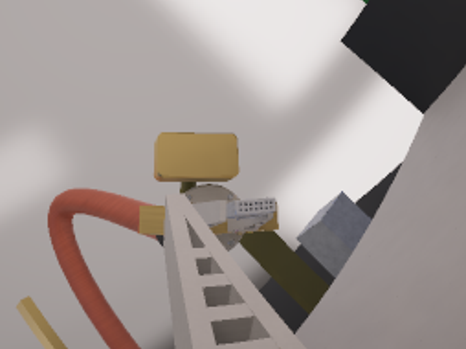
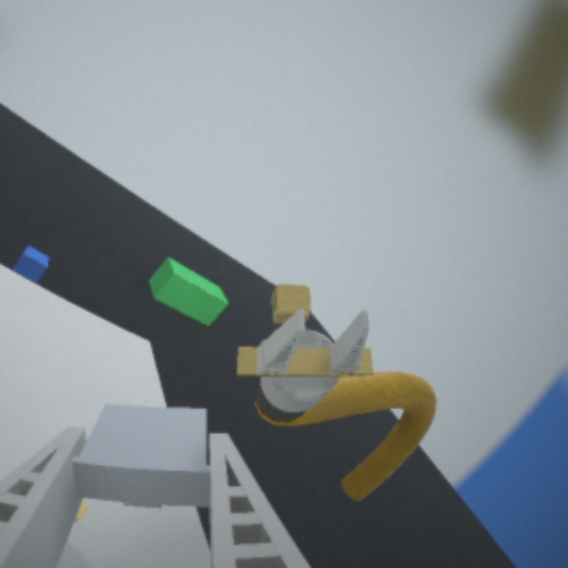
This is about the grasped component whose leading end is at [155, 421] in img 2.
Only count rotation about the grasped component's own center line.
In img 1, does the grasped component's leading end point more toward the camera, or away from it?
toward
